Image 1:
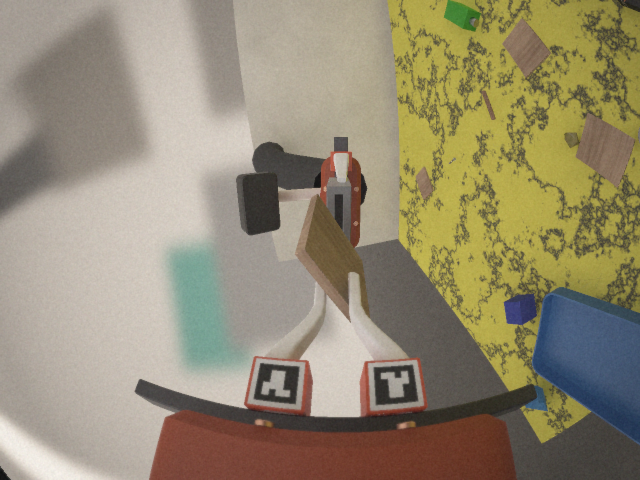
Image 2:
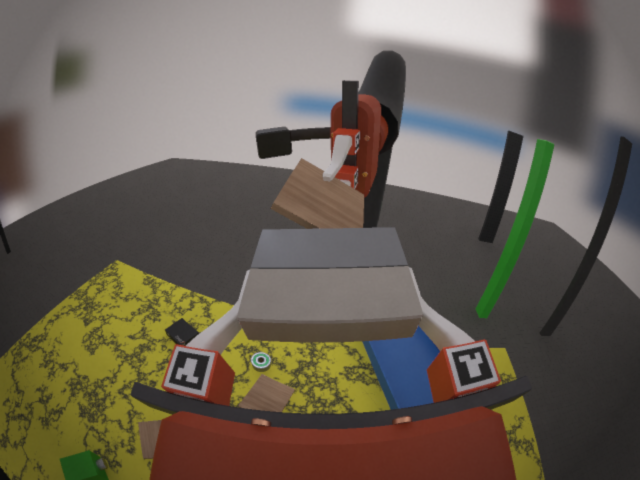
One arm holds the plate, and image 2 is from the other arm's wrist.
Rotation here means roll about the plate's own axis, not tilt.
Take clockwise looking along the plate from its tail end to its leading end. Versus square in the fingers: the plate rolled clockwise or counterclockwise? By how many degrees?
counterclockwise, 31°
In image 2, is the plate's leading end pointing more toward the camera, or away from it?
toward
